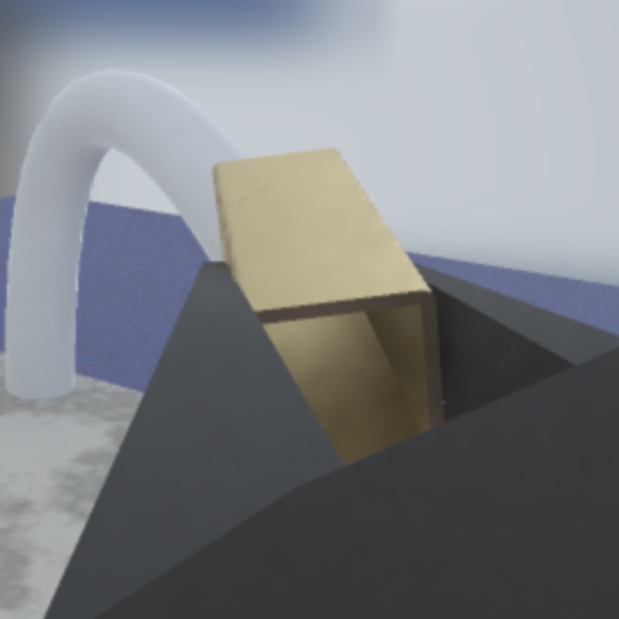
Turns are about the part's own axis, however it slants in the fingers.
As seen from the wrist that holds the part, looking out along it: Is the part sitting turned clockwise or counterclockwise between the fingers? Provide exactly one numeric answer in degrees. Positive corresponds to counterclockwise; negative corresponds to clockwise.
+8
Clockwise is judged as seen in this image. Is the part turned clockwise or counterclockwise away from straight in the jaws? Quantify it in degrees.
counterclockwise, 8°
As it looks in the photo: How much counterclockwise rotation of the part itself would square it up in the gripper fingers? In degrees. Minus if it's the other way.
-8
